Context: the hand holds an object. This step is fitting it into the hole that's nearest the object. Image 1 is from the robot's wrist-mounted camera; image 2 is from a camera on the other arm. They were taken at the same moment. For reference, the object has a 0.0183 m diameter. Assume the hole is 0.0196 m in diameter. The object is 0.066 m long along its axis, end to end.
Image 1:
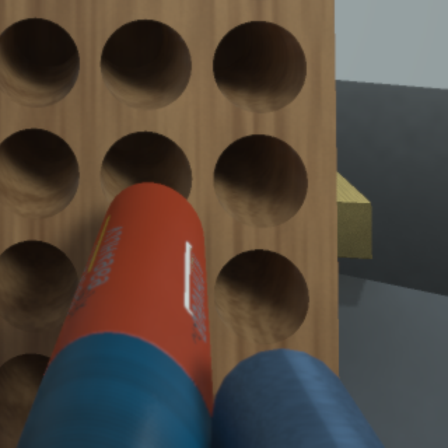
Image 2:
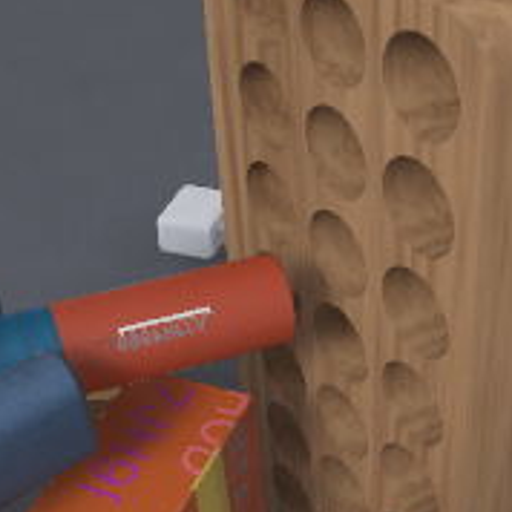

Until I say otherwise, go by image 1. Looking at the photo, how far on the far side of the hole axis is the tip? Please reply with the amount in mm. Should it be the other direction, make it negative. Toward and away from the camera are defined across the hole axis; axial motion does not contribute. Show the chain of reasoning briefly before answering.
Image 1: tip at (153, 233), hole at (145, 177)
Image 2: tip at (277, 297), hole at (337, 254)
Let g be the gap along the axis, d the offset away from image 1's camera, and s the offset to the right in image 1
s ≈ -1.4 mm
In image 1 it looks 9.4 mm out along the axis: 0.4 g + 0.92 d + 0.01 s = 9.4
In image 2 it looks 14.4 mm out along the axis: 0.88 g + 0.22 d - 0.42 s = 14.4
Solving: g = 14.7 mm, d = 3.8 mm
Answer: 3.8
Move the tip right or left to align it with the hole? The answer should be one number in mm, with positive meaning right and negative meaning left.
1.4
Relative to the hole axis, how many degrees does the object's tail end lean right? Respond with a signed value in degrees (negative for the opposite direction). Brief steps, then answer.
Tip at (153, 233)
30 mm back along its center line: (137, 334)
If it were straight, that would be at (184, 358)
The difference has a component of 39.6 px left
At about 7.71 px/mm, that's 39.6 / 7.71 = 5.1 mm
Its tail end leans asin(5.1 / 30) = 10° that way, so its tip points right
Answer: -10
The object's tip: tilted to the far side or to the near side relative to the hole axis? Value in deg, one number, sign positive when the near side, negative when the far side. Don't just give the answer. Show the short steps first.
Tip at (153, 233)
30 mm back along its center line: (137, 334)
If it were straight, that would be at (184, 358)
The difference has a component of 29.2 px to the near side
At about 7.99 px/mm, that's 29.2 / 7.99 = 3.7 mm
Its tail end leans asin(3.7 / 30) = 7° that way, so its tip points to the far side
Answer: -7
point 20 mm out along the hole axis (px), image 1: (159, 226)
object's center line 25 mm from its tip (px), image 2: (158, 326)
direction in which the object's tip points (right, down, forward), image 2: [0.89, -0.21, 0.40]
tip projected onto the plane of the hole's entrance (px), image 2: (337, 269)
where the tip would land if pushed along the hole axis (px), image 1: (144, 196)
